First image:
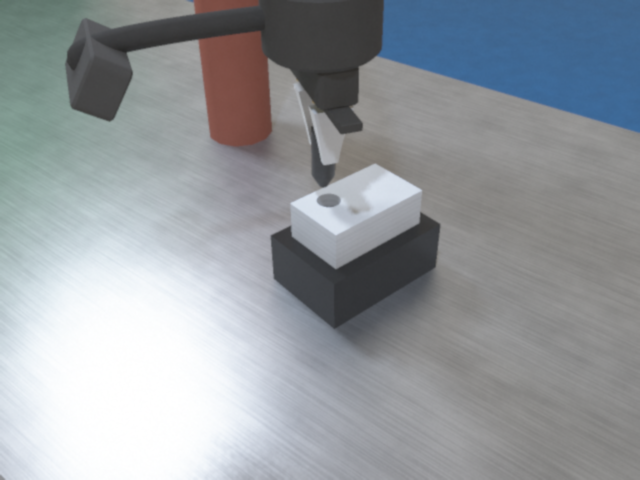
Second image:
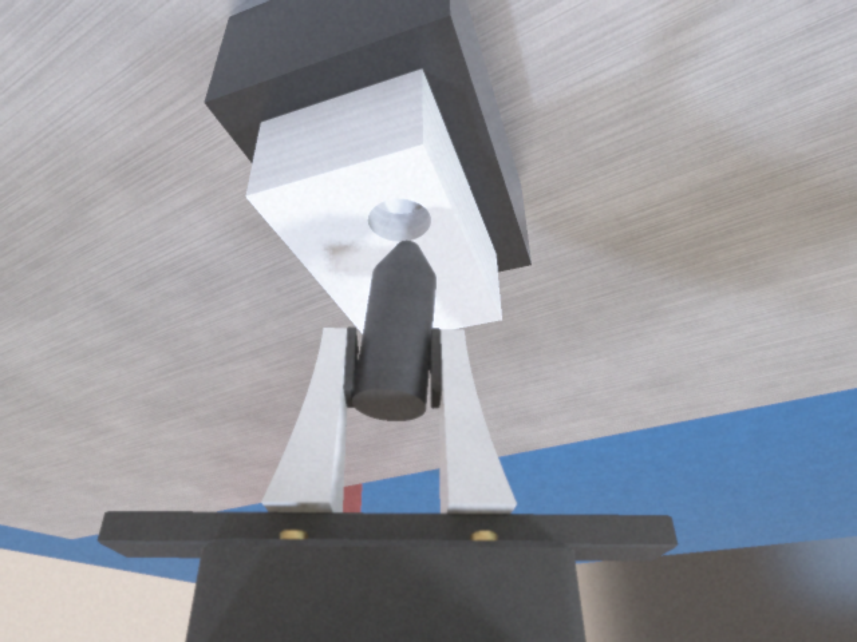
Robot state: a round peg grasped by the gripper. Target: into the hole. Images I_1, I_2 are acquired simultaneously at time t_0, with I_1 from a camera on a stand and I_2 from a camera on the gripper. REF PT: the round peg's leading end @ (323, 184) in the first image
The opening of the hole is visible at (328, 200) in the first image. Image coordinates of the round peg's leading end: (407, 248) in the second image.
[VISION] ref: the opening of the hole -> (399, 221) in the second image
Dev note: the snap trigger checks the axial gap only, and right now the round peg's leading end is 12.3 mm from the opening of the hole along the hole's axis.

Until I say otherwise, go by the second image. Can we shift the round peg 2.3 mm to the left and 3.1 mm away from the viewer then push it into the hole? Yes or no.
No. Swing the round peg's tail end 5° to the right, pivoting on its tip. Then make that move, and slide it straight in.

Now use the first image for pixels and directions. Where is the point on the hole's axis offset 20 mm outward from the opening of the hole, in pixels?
(328, 176)

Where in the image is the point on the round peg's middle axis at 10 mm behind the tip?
(323, 173)

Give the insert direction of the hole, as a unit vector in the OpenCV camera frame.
[0.01, 0.79, 0.61]

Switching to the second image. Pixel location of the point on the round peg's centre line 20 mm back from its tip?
(400, 311)

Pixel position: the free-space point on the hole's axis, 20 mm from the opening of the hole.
(398, 279)

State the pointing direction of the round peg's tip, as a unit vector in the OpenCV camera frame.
[0.09, -0.84, 0.54]

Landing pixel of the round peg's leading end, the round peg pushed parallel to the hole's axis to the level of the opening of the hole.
(408, 213)

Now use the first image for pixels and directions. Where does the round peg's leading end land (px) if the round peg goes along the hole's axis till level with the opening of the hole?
(323, 199)
